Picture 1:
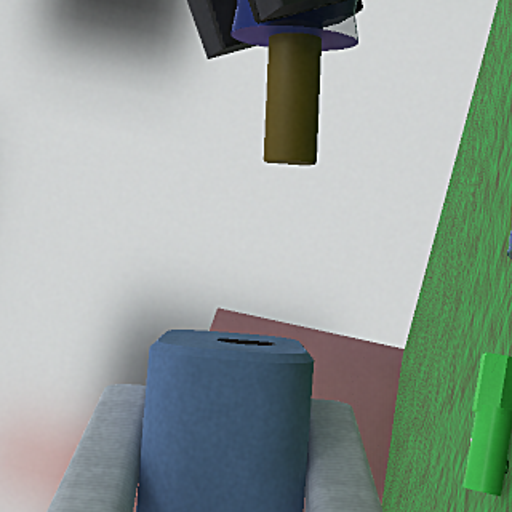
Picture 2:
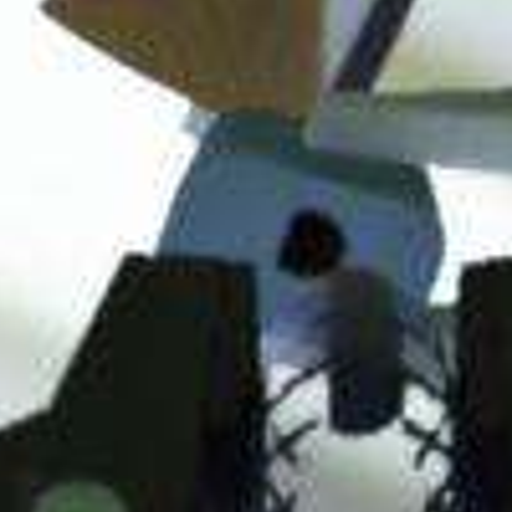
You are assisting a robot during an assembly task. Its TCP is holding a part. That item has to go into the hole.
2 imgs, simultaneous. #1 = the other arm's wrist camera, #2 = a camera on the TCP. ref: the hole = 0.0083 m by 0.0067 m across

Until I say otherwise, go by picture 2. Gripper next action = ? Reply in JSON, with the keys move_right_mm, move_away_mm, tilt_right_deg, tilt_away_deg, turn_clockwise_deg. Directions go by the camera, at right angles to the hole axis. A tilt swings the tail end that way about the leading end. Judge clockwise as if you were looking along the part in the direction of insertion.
{"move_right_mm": -4.5, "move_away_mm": 3.0, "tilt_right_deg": 0, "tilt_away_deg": -2, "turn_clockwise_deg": 18}
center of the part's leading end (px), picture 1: (289, 163)
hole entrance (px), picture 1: (246, 341)
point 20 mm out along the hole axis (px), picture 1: (256, 197)
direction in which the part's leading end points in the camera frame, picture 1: [-0.04, 1.00, -0.04]
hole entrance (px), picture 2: (307, 245)
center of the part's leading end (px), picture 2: (353, 299)
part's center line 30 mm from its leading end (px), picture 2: (358, 460)
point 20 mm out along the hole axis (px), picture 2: (300, 308)
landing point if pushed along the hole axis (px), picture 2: (352, 221)
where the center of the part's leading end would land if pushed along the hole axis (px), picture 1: (276, 346)
